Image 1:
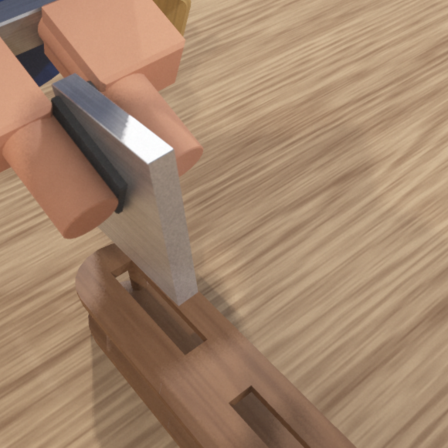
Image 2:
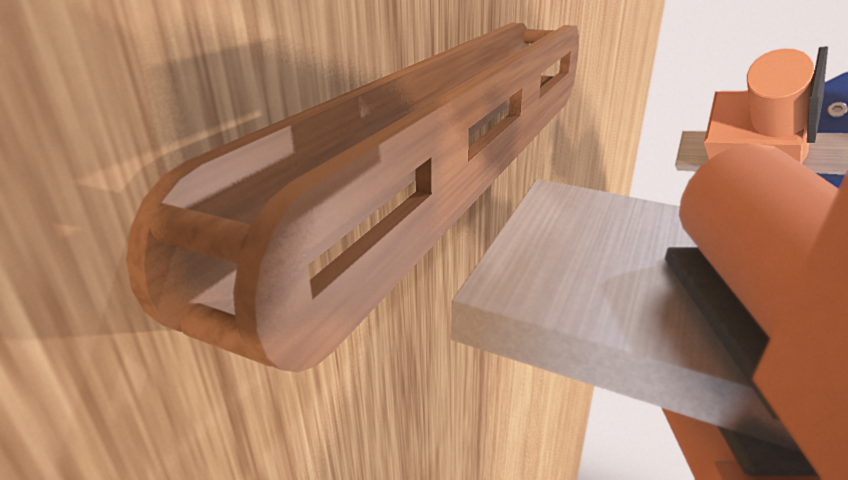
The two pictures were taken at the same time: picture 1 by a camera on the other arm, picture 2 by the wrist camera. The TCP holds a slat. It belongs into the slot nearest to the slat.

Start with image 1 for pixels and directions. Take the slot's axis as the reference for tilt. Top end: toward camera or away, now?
toward
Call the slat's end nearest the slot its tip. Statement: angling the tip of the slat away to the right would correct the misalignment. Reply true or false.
false
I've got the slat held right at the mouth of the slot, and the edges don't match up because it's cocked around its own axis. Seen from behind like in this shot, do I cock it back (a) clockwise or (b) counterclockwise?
a
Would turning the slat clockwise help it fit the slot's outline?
Yes.
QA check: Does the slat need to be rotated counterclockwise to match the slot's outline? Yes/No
No
